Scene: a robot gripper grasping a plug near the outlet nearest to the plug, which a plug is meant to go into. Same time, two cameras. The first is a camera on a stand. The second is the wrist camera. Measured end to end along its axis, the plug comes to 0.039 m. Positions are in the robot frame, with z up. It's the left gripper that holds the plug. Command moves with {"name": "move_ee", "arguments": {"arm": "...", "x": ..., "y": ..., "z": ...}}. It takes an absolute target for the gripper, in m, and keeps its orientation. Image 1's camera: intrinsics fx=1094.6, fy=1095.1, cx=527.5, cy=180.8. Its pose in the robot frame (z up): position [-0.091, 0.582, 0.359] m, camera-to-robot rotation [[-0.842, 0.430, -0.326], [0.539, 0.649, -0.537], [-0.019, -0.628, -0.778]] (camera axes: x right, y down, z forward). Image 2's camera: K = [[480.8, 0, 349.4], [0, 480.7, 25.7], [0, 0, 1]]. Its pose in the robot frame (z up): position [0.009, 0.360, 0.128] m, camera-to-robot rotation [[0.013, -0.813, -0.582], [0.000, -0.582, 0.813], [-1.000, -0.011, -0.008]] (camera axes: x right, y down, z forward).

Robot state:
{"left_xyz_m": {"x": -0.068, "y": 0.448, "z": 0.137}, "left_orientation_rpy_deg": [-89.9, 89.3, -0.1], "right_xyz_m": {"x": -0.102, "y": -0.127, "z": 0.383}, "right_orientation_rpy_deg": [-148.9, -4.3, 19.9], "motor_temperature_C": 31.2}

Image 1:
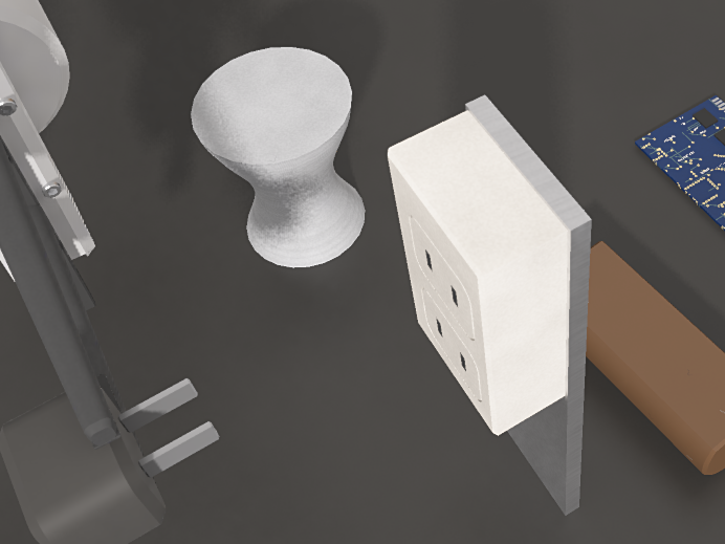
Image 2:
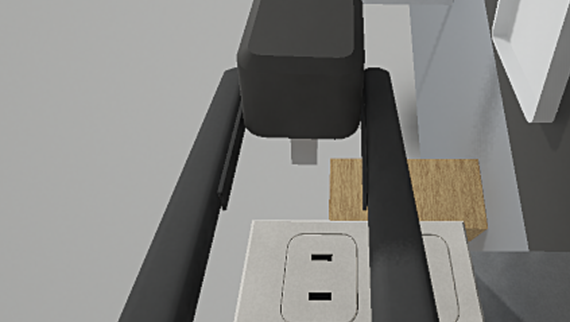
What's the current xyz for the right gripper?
{"x": -0.102, "y": -0.127, "z": 0.383}

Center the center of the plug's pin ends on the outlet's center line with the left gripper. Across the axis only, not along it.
{"name": "move_ee", "arguments": {"arm": "left", "x": -0.068, "y": 0.446, "z": 0.135}}
